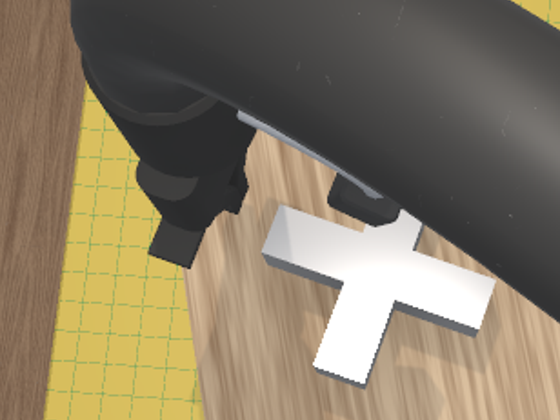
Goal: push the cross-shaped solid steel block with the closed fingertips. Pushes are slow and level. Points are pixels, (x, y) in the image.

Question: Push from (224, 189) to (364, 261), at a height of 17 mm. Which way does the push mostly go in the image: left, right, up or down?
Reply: right

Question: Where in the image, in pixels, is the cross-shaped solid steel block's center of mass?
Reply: (378, 272)

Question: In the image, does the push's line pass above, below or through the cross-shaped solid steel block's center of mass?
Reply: Through it

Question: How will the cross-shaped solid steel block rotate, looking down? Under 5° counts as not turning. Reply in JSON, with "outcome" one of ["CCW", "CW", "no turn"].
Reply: {"outcome": "no turn"}
